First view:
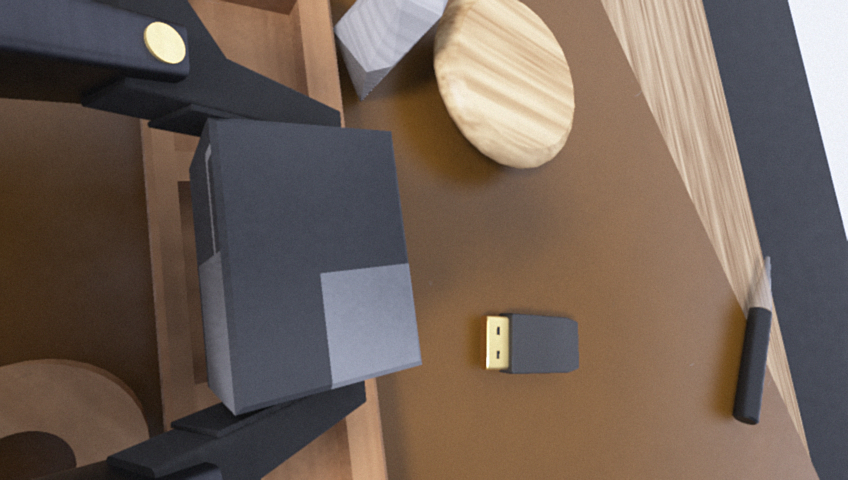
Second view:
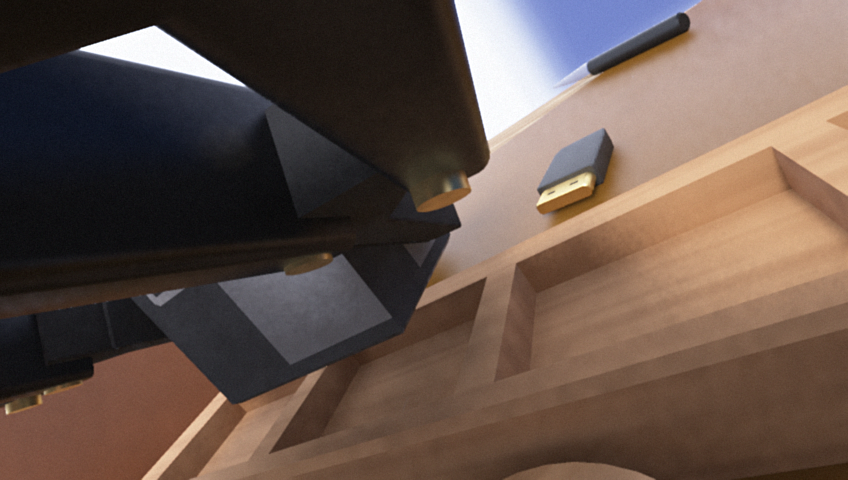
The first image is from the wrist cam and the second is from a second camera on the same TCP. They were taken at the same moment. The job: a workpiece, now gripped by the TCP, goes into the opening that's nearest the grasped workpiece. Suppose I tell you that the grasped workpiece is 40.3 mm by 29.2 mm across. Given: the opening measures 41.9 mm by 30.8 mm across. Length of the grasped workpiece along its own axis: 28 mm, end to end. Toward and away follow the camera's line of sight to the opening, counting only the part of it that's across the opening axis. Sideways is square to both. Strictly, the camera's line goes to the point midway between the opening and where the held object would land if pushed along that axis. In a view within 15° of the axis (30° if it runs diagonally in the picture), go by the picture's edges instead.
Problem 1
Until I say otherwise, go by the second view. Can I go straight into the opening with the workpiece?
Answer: Yes. It's lined up and straight, so slide it straight in.

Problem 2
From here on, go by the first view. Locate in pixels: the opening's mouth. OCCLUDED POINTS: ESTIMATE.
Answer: [263, 272]

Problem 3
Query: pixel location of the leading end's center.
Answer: [277, 267]

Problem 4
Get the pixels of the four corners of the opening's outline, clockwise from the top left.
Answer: [177, 180], [318, 181], [338, 352], [194, 384]

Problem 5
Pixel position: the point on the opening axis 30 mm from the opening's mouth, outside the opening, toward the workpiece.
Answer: [306, 258]

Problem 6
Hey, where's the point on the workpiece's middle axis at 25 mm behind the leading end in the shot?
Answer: [319, 253]

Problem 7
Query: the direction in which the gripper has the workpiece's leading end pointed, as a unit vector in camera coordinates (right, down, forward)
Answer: [-0.54, 0.15, 0.83]

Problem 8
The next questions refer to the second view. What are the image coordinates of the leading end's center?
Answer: [348, 320]

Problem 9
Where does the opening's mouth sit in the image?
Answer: [382, 361]

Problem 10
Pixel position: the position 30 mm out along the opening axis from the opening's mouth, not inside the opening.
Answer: [279, 236]

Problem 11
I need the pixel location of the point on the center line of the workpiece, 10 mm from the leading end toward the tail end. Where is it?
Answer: [314, 278]

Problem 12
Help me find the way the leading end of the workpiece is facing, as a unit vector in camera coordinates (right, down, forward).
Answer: [0.58, 0.79, 0.22]

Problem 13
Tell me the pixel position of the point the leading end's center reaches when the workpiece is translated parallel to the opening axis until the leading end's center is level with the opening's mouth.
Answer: [382, 360]

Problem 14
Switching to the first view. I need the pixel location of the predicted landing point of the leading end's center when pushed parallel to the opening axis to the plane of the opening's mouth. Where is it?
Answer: [264, 271]
